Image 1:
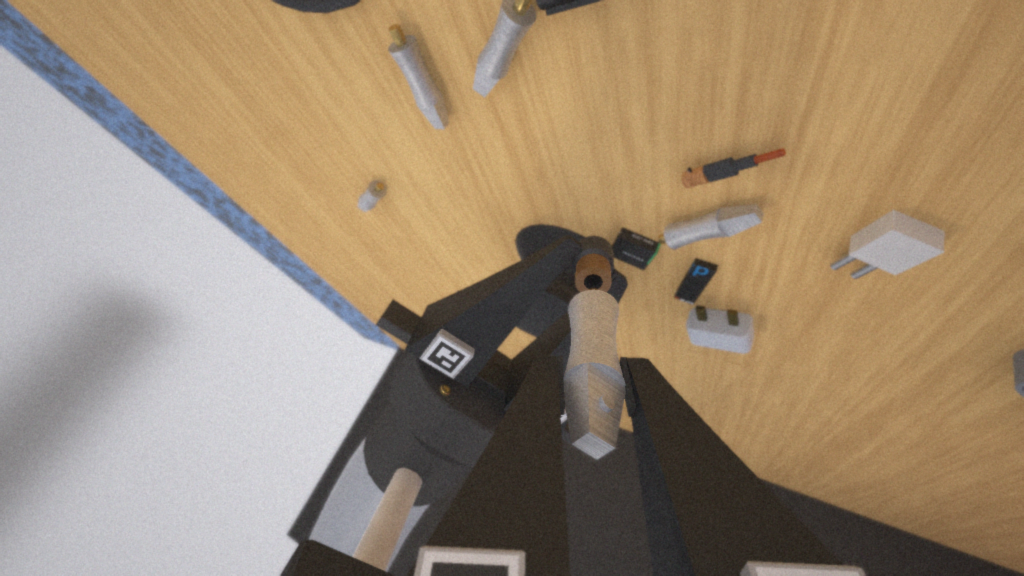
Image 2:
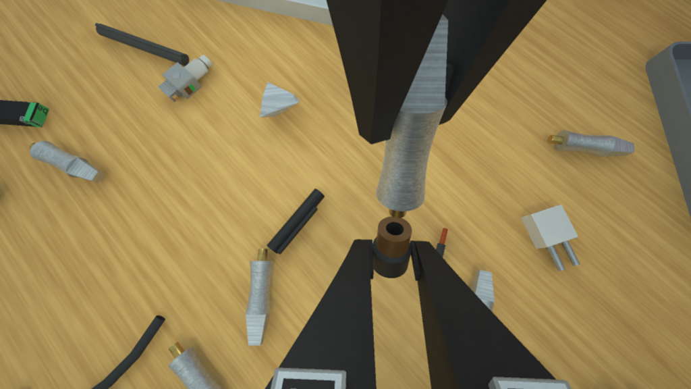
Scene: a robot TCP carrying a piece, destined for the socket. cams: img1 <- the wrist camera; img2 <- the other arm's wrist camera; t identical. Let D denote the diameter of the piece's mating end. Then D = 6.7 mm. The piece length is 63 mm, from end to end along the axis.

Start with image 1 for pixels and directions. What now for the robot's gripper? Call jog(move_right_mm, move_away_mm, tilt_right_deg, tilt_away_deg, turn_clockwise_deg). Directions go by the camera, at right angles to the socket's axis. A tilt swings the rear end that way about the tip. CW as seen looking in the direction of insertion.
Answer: jog(-0.1, 0.1, 0, 0, 0)
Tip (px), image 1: [593, 295]
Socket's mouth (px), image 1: [593, 282]
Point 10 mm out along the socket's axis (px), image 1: [593, 297]
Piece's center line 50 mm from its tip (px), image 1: [593, 402]
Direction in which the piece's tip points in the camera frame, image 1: [0.16, -0.55, 0.82]
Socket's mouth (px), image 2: [394, 228]
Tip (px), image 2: [397, 212]
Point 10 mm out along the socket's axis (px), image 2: [397, 210]
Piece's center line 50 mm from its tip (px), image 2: [418, 76]
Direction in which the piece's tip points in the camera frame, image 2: [0.01, 0.74, 0.67]
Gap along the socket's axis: 9 mm
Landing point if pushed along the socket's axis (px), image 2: [394, 228]
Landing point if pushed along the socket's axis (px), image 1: [593, 282]
